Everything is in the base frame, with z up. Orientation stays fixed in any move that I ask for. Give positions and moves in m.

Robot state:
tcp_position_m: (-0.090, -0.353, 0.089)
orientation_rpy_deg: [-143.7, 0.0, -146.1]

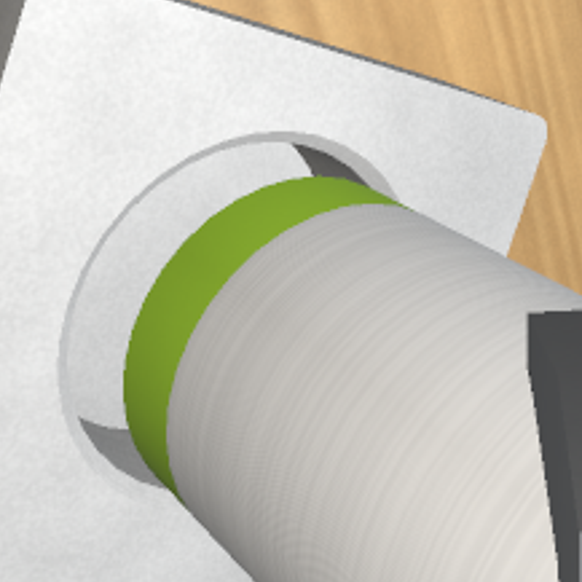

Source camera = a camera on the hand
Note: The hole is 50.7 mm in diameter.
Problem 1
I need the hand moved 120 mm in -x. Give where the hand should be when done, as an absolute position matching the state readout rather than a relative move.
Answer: (-0.210, -0.353, 0.089)
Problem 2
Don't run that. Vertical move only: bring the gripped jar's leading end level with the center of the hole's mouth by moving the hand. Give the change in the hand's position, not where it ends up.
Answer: (0.000, 0.000, -0.004)
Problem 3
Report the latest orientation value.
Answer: [-143.7, 0.0, -146.1]
